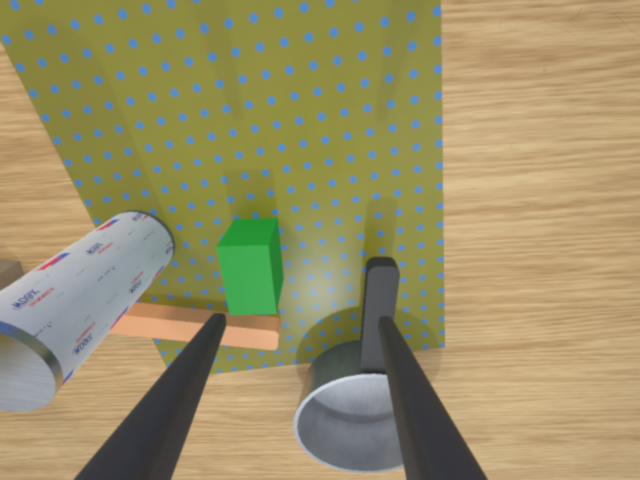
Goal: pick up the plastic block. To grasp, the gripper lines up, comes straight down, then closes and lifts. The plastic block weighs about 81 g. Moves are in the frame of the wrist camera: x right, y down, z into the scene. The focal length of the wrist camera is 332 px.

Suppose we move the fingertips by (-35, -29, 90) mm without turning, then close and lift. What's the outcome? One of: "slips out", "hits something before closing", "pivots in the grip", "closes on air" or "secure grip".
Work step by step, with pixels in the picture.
Open fingertips: (213, 255) and (313, 256)
Their height above the table: 11 mm
Way in: clear.
The fingers overlap it by 36 mm from their tips.
Width at the pads: 34 mm
Once gripped, the pads press on it head-on.
Weight: about 81 g
Center of mass: (254, 264), 1 mm horizontally from the middle of where it's gripped
The pads can hold that.
Answer: secure grip

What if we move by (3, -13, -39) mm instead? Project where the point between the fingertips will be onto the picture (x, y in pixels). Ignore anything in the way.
(305, 312)

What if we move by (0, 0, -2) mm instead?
(301, 322)

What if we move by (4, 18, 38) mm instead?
(311, 334)
